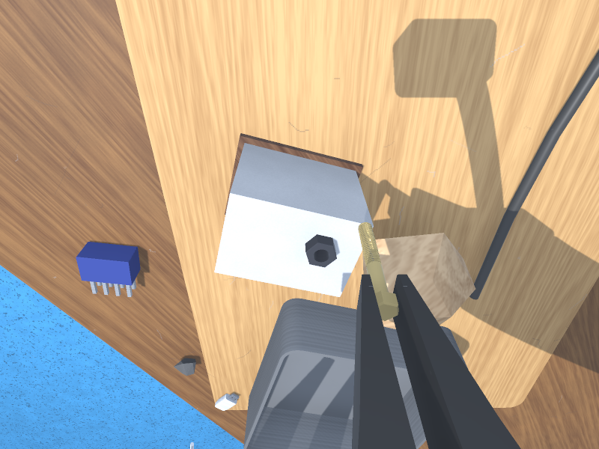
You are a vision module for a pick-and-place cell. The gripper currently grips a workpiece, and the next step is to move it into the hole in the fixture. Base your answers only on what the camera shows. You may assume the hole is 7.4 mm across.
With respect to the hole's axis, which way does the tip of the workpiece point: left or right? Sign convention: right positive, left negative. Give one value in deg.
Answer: 1
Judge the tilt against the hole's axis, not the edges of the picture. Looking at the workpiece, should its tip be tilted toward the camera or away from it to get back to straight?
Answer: away
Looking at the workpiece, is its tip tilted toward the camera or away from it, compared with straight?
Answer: toward
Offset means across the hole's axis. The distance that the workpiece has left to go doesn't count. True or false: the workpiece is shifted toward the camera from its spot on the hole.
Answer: True
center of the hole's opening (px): [321, 255]
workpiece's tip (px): [364, 227]
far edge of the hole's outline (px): [322, 262]
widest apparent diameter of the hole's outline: 16 px
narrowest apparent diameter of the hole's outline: 13 px
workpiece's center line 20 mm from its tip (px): [372, 261]
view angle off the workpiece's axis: 42°
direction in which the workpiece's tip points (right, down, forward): [0.00, -0.65, 0.76]
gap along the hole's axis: 3.2 mm
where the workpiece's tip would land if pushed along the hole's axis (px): [363, 223]
